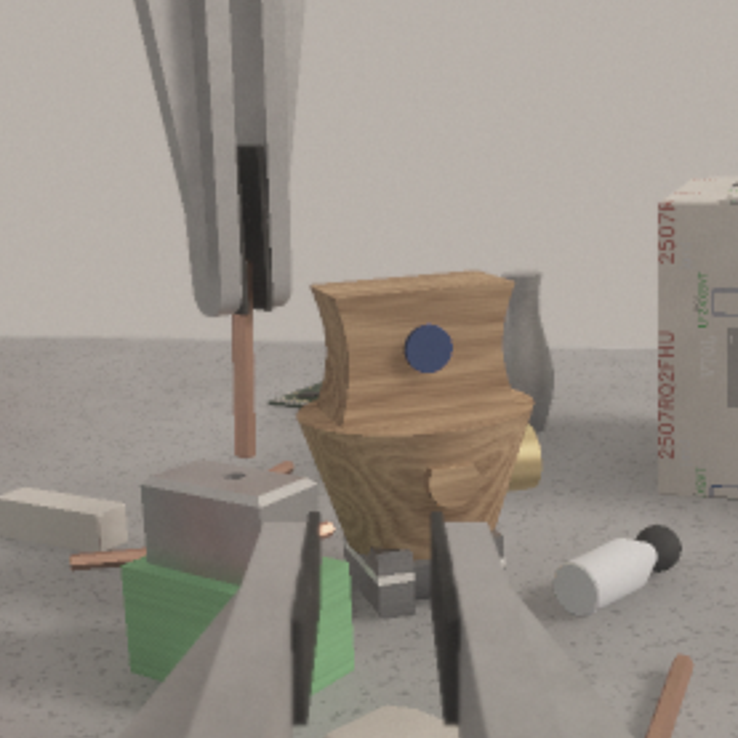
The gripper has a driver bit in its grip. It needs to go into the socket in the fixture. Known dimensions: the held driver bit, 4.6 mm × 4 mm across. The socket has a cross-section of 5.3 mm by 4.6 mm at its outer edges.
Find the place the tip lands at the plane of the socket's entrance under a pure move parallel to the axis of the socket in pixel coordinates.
[246, 473]
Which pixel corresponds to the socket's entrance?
[234, 476]
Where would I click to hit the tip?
[245, 456]
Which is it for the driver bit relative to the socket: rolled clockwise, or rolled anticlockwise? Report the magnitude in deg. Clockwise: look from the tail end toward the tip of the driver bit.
Can't tell exactly from this view: somewhere between 30° clockwise and 27° anticlockwise. I'd look again from closer, or from another side.
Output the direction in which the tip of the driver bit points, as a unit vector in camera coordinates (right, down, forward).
[0.01, 0.99, 0.16]
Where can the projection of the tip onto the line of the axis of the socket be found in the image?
[233, 459]
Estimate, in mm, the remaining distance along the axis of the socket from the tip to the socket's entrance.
4 mm
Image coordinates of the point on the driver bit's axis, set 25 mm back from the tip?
[242, 338]
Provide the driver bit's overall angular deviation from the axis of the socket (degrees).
4°
